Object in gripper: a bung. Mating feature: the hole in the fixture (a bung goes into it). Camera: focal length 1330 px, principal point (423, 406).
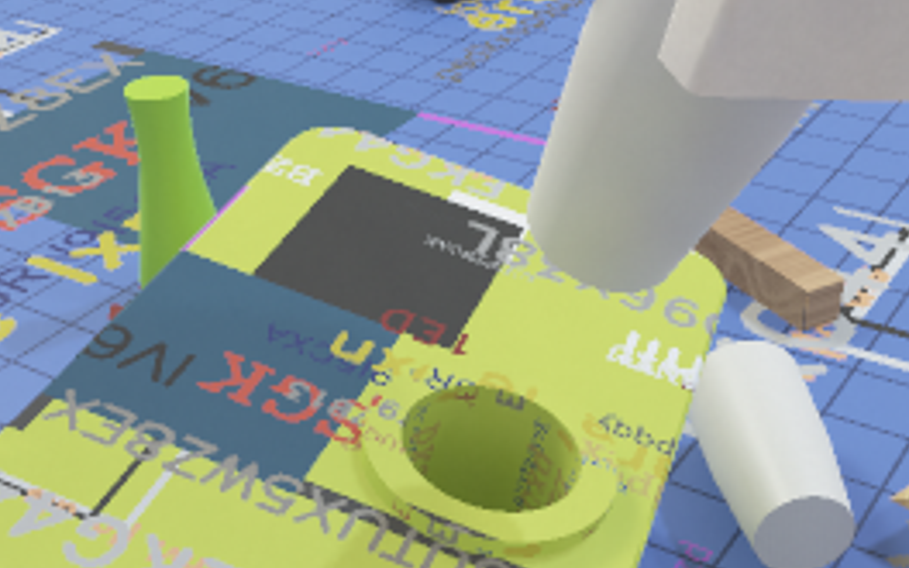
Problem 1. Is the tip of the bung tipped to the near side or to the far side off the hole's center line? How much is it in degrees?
Far side, 12 degrees

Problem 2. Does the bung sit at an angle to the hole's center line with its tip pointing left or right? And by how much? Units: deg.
Left, 8 degrees

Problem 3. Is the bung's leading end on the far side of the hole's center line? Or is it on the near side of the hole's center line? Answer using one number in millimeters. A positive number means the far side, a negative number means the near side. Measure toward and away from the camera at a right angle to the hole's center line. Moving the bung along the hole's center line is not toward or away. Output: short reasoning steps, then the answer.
Tip at (602, 230), hole at (492, 445)
Gap along the axis ≈ 29.9 mm
Pushed straight in, it lands at (532, 443)
Its miss has a component of 14.5 px to the far side
Scale that way ≈ 5.57 px/mm
Offset = 14.5 / 5.57 = 2.6 mm
=> 2.6
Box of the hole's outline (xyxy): [401, 385, 580, 511]
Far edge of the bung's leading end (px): (620, 180)
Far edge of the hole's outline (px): (510, 391)
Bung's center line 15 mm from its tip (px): (661, 123)
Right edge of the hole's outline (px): (580, 474)
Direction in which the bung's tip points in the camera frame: [-0.26, 0.56, 0.79]
